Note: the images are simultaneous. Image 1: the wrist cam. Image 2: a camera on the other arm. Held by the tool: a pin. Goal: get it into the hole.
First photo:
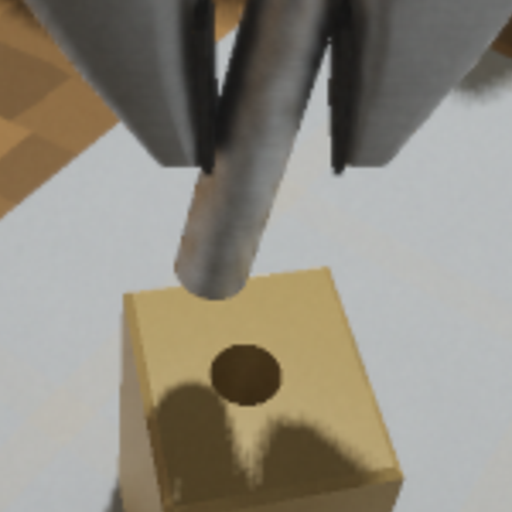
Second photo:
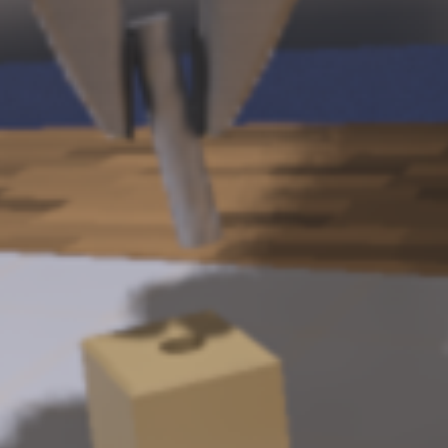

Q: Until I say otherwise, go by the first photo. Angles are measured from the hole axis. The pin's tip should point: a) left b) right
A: b
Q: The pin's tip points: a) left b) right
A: a
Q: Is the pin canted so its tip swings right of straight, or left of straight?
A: Left
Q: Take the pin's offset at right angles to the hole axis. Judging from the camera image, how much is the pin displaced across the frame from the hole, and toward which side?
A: 4.8 mm toward the left
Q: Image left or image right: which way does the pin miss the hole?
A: Image left
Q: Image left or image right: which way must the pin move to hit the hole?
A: Image right
